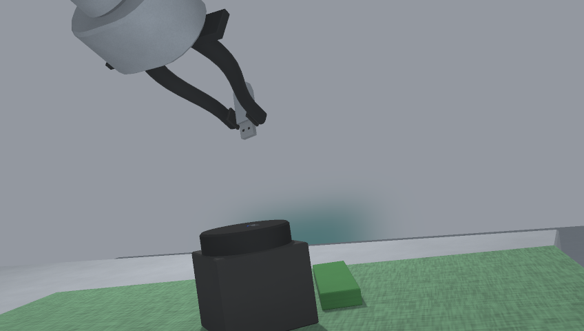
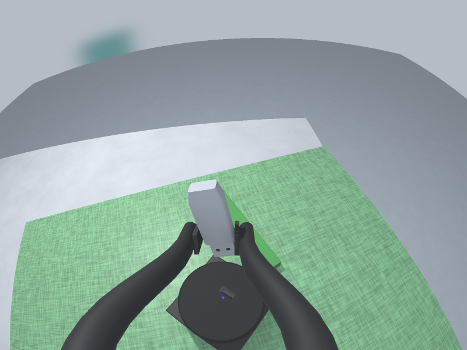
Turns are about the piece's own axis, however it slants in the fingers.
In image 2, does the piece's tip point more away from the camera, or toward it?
away
